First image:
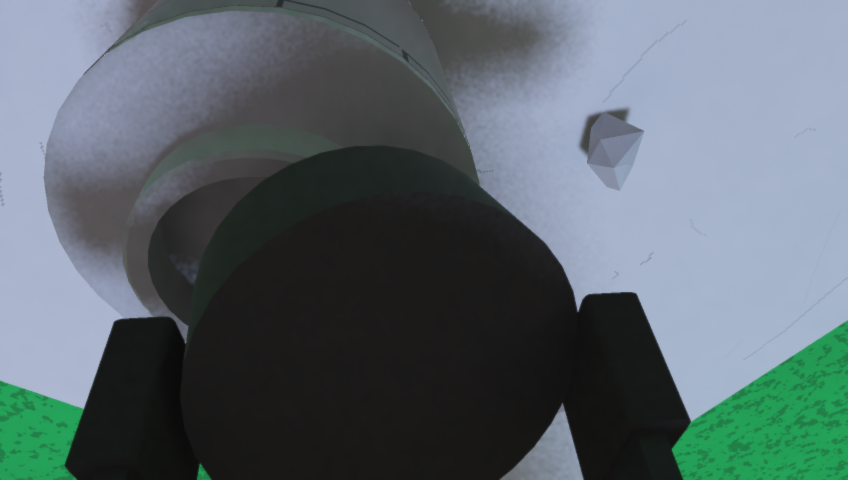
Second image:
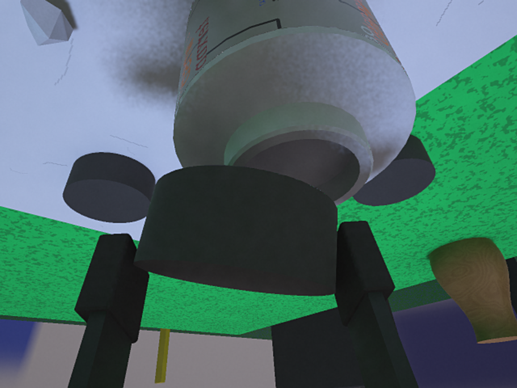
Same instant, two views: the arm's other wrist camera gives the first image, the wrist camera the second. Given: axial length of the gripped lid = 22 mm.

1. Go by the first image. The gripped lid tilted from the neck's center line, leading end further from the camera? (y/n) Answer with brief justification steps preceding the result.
Leading end at [366, 304]
20 mm back along its center line: [394, 374]
If it were straight, that would be at [369, 400]
The difference has a component of 22.4 px nearer to the camera
At about 4.85 px/mm, that's 22.4 / 4.85 = 4.6 mm
Its tail end leans asin(4.6 / 20) = 13° that way, so its leading end points further from the camera
Answer: Yes
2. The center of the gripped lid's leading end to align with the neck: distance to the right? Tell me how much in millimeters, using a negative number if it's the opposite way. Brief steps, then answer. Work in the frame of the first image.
Leading end at [366, 304], neck at [267, 273]
Gap along the axis ≈ 9.3 mm
Pushed straight on, it lands at [365, 269]
Its miss has a component of 97.8 px to the right
Scale that way ≈ 5.69 px/mm
Offset = 97.8 / 5.69 = 17.2 mm
Answer: -17.2
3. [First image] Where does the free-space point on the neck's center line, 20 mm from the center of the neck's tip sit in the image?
[251, 358]
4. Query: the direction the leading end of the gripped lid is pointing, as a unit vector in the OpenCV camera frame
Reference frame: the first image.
[-0.28, -0.39, 0.88]
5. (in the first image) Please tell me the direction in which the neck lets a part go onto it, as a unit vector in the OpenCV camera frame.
[-0.10, -0.59, 0.80]
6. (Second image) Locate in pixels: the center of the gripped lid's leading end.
[246, 207]
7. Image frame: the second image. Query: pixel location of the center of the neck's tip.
[298, 182]
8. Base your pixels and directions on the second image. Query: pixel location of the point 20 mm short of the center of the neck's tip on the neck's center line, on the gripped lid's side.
[307, 237]
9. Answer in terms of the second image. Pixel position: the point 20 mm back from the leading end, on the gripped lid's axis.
[236, 274]
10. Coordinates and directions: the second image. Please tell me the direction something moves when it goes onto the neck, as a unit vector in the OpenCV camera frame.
[-0.06, -0.83, 0.56]
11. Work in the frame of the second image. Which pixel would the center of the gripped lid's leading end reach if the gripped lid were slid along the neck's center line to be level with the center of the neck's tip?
[245, 183]
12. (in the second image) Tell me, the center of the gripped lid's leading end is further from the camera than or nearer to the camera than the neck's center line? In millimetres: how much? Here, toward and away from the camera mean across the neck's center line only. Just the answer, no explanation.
Nearer, 2.6 mm
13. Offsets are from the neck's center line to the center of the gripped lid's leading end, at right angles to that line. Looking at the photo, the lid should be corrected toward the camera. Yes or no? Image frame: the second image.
No
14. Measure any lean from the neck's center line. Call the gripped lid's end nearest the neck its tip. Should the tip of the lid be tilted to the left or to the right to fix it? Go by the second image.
The tip should be tilted to the left.
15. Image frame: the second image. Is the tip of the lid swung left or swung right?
It's swung right.
